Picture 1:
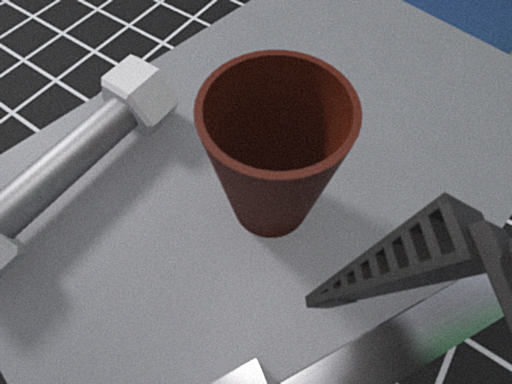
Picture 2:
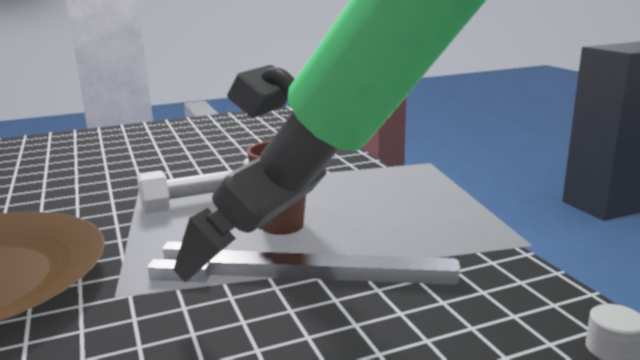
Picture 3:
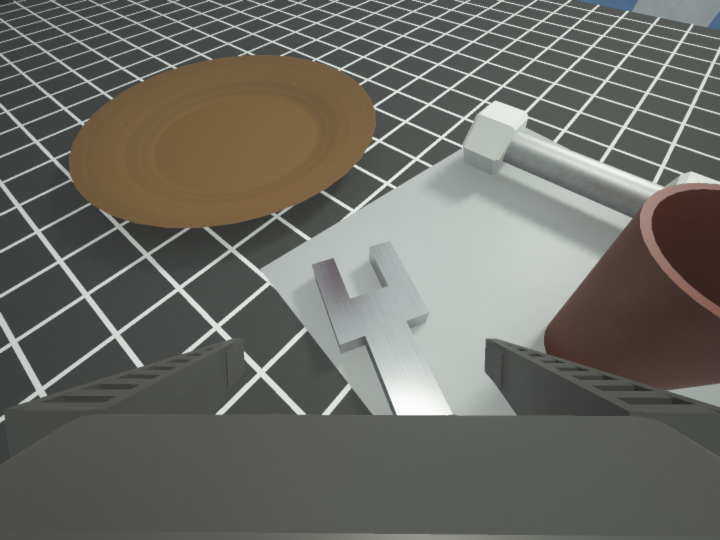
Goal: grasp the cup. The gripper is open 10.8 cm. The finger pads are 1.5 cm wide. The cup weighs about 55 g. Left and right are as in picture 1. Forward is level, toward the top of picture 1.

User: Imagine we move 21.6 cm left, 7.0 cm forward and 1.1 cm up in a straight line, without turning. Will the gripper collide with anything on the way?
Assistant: Yes.
